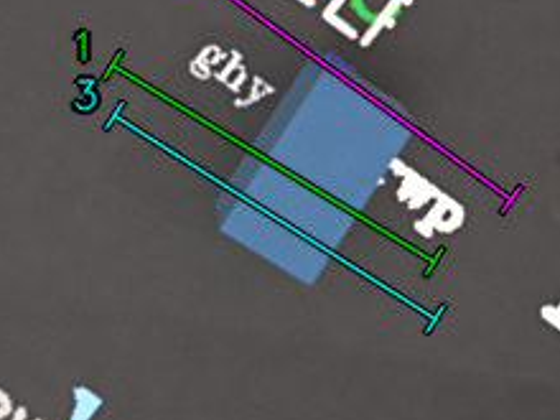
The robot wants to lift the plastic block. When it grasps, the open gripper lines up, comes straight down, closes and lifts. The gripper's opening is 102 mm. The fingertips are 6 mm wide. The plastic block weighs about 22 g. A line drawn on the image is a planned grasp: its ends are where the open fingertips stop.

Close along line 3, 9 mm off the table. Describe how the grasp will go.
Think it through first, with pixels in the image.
Open fingertips: (114, 115) and (435, 318)
Way in: clear.
The fingers overlap it by 9 mm from their tips.
Width at the pads: 27 mm
Once gripped, the pads press on it head-on.
Weight: about 22 g
Center of mass: (312, 164), 17 mm horizontally from the middle of where it's gripped
The pads can hold that.
Answer: It's held firmly, and lifts cleanly.
